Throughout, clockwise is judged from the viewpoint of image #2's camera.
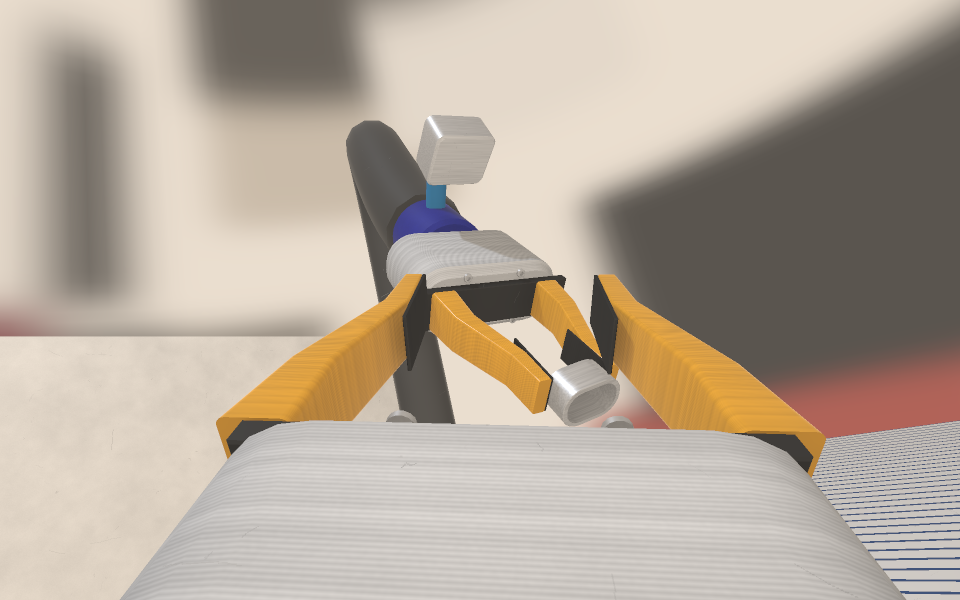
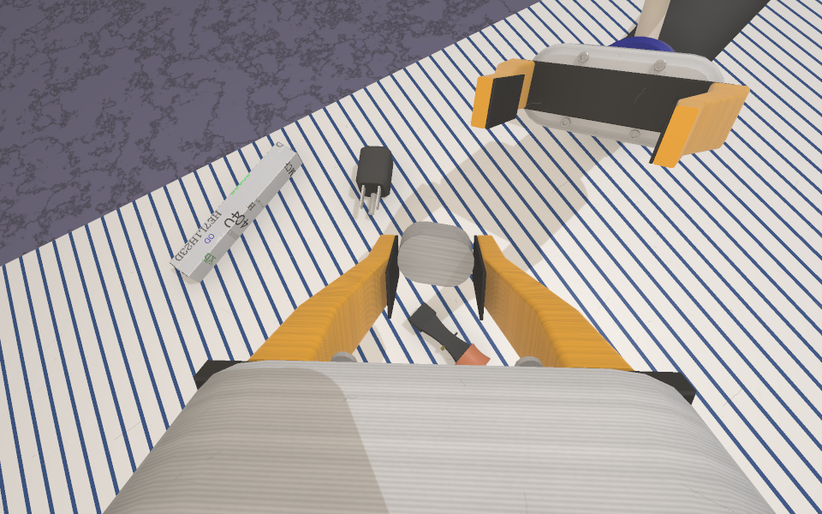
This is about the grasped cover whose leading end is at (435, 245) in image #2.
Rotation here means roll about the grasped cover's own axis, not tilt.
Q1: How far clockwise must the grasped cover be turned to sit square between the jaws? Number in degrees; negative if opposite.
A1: -10
